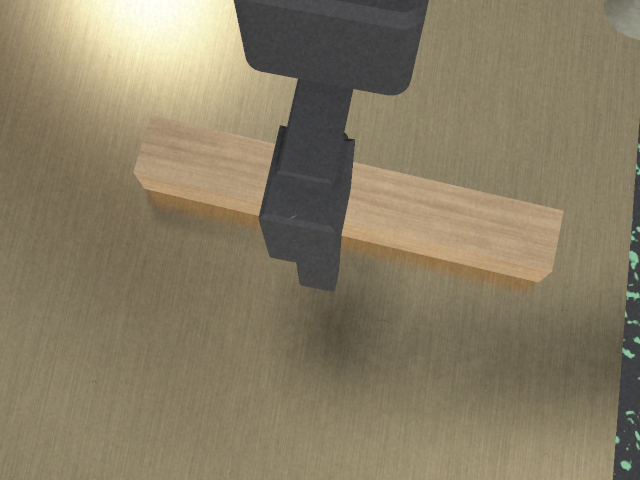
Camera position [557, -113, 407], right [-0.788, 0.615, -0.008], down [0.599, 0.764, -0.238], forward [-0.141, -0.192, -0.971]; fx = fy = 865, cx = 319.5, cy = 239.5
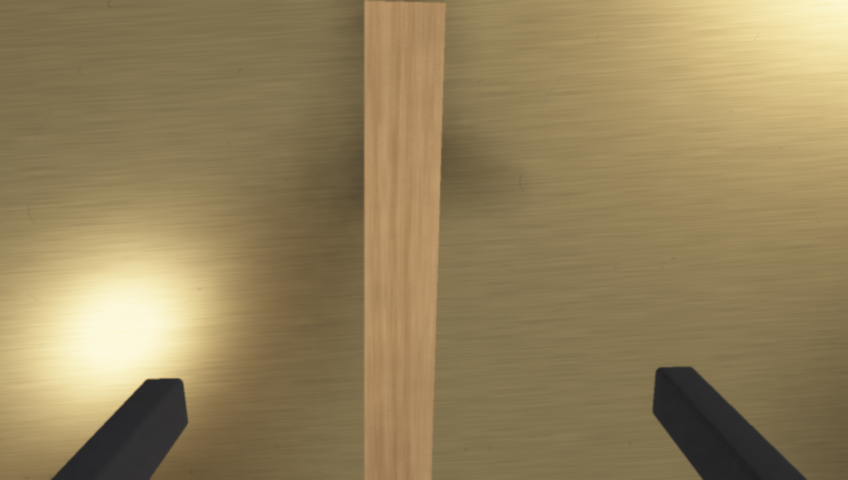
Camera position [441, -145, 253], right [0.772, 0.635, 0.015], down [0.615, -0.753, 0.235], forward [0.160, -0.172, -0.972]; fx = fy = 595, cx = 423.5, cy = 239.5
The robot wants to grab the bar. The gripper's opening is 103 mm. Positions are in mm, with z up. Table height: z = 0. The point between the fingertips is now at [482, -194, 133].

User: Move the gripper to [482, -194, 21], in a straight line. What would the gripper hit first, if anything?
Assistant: Nothing

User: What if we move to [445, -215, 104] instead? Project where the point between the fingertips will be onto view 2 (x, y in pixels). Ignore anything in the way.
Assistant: [260, 317]

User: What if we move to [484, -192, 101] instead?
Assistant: [429, 334]

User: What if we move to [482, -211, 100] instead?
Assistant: [382, 378]

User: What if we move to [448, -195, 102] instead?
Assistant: [316, 263]
